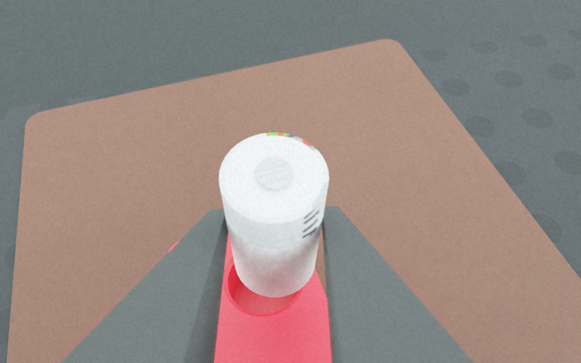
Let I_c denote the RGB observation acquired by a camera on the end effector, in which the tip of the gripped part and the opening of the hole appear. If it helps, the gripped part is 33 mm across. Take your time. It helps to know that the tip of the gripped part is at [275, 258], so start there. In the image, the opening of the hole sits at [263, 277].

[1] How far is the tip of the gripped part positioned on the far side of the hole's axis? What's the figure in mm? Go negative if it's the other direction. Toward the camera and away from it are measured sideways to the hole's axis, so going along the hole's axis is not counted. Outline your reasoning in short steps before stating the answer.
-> Tip at [275, 258], hole at [263, 277]
Gap along the axis ≈ 27.8 mm
Pushed straight in, it lands at [278, 288]
Its miss has a component of 13.5 px nearer to the camera
Scale that way ≈ 1.99 px/mm
Offset = 13.5 / 1.99 = 6.8 mm
Final answer: -6.8
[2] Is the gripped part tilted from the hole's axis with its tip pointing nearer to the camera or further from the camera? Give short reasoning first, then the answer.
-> Tip at [275, 258]
50 mm back along its center line: [274, 193]
If it were straight, that would be at [266, 183]
The difference has a component of 11.2 px nearer to the camera
At about 2.45 px/mm, that's 11.2 / 2.45 = 4.6 mm
Its tail end leans asin(4.6 / 50) = 5° that way, so its tip points further from the camera
Final answer: Further
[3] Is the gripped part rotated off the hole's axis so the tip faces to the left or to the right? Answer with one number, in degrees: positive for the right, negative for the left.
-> -2
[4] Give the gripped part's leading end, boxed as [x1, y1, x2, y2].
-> [234, 223, 315, 297]
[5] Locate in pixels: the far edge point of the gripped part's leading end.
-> [270, 223]
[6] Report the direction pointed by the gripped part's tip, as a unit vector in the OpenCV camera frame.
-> [-0.02, 0.55, 0.83]
